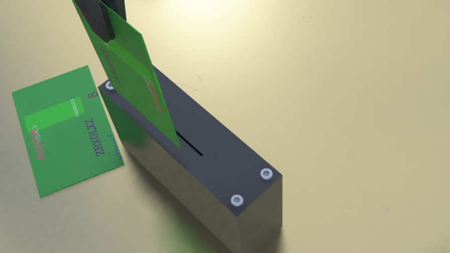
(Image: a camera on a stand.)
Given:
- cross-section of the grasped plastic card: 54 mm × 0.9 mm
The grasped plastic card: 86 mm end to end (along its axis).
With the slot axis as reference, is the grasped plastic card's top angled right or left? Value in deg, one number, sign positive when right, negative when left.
-2
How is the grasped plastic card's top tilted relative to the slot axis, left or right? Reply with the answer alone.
Left
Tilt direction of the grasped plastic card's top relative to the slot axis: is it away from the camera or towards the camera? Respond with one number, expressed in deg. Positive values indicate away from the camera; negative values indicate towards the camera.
-1
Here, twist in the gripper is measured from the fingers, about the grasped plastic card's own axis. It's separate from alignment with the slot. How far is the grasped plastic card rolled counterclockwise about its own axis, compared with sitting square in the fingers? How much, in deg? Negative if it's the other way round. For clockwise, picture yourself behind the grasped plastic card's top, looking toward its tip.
0
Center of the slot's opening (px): (167, 123)
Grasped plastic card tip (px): (145, 116)
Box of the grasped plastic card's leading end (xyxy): [113, 87, 179, 147]
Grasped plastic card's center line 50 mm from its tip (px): (120, 55)
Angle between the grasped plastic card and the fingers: 3°
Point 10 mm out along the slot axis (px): (164, 113)
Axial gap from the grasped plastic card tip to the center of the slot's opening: 10.2 mm
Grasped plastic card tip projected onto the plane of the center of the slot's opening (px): (149, 126)
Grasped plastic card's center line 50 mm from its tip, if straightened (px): (123, 52)
